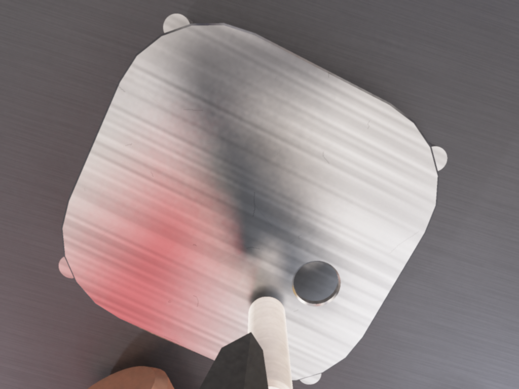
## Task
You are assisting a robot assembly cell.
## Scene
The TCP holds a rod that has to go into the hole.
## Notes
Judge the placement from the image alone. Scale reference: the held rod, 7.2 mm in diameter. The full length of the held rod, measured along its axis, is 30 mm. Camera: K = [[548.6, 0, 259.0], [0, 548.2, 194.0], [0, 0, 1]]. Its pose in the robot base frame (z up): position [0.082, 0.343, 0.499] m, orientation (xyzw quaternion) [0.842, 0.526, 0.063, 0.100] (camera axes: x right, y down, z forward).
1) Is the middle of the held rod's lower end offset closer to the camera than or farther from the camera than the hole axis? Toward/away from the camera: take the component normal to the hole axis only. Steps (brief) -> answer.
Leading end at [266, 311], hole at [316, 283]
Gap along the axis ≈ 2.1 mm
Pushed straight in, it lands at [266, 307]
Its miss has a component of 17.0 px farther from the camera
Scale that way ≈ 4.58 px/mm
Offset = 17.0 / 4.58 = 3.7 mm
Answer: Farther
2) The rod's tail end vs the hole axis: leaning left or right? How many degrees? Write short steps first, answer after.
Leading end at [266, 311]
20 mm back along its center line: [268, 365]
If it were straight, that would be at [268, 365]
The difference has a component of 0.0 px right
At about 6.08 px/mm, that's 0.0 / 6.08 = 0.0 mm
Its tail end leans asin(0.0 / 20) = 0° that way
Answer: 0 deg
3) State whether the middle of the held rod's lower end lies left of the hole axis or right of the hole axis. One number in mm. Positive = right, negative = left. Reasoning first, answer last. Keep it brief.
Leading end at [266, 311], hole at [316, 283]
Gap along the axis ≈ 2.1 mm
Pushed straight in, it lands at [266, 307]
Its miss has a component of 52.4 px left
Scale that way ≈ 4.94 px/mm
Offset = 52.4 / 4.94 = 10.6 mm
Answer: -10.6
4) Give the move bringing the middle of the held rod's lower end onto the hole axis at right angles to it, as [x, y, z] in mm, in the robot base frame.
[-0.2, 11.2, 0.0]
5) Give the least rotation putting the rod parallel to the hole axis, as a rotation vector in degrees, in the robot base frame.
[0, 0, 0]
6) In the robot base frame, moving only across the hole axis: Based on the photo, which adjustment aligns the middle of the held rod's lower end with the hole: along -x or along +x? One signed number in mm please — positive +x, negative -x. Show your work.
Move right ≈ 10.6 mm, along [0.31, 0.95, 0.00]
Move farther from the camera ≈ -3.7 mm, along [0.95, -0.31, 0.00]
x: 10.6 × 0.31 + -3.7 × 0.95 = -0.2 mm
Answer: -0.2
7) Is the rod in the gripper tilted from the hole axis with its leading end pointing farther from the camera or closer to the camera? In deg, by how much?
0 deg
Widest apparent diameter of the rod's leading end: 29 px
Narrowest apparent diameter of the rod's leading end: 26 px
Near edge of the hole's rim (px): [313, 262]
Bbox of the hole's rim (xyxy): [293, 262, 338, 304]
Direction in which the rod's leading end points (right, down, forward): [0.00, -0.24, 0.97]
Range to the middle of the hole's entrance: 11.2 cm
